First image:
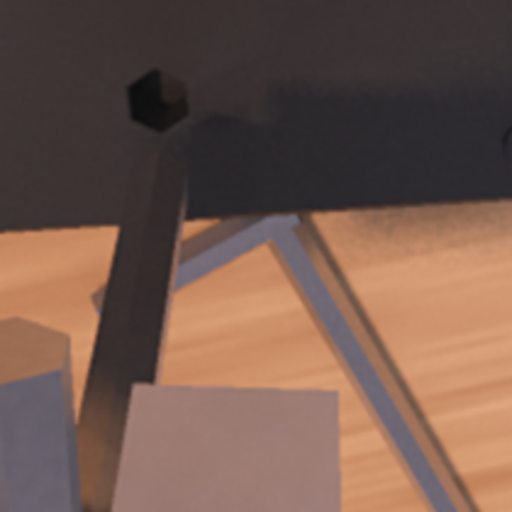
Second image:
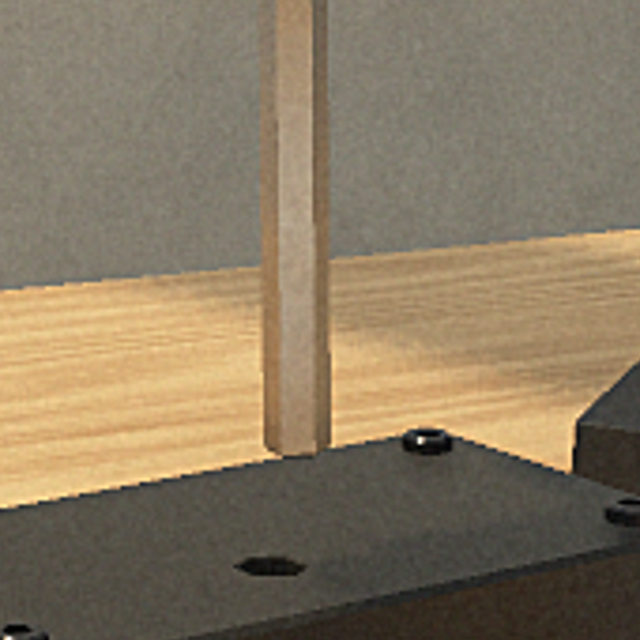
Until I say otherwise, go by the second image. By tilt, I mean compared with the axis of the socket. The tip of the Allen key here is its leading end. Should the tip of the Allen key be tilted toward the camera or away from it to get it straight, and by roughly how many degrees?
Toward the camera, 3°

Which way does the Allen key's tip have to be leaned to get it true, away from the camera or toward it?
Toward

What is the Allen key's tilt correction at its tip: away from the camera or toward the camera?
The tip needs 3° toward the camera.

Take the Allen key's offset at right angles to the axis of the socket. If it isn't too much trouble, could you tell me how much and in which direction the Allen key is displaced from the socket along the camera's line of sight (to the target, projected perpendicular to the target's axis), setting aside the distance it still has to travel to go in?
2.0 mm toward the camera

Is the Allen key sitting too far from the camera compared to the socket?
No

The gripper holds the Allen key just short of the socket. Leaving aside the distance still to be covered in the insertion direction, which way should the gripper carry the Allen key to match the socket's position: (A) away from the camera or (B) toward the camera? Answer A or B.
A

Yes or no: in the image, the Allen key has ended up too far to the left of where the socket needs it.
No
